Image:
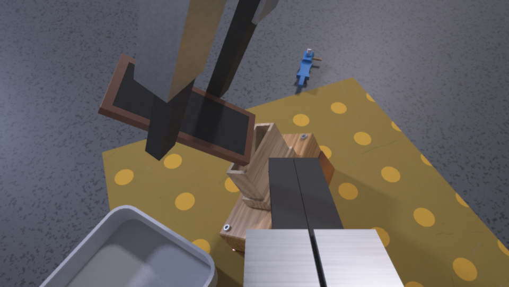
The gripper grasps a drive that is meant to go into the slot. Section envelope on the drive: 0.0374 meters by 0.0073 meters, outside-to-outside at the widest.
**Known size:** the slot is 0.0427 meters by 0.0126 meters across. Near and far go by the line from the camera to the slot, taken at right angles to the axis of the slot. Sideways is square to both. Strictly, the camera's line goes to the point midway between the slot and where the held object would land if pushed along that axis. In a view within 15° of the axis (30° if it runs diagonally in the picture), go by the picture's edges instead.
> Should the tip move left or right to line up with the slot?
left
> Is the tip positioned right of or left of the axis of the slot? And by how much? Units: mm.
1.9 mm right
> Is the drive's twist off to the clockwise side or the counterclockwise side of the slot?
counterclockwise
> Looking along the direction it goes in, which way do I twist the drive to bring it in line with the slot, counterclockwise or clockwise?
Twist it 8° clockwise.
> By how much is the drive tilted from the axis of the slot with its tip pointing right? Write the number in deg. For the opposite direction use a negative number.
31
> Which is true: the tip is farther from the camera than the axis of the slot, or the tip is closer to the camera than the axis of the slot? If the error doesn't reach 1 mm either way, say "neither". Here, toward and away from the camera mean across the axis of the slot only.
closer
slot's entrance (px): [251, 146]
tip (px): [250, 140]
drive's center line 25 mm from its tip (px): [217, 126]
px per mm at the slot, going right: 1.4
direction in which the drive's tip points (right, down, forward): [0.82, 0.34, 0.45]
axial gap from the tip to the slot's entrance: 6.9 mm
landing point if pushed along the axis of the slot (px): [254, 147]
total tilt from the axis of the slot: 31 deg
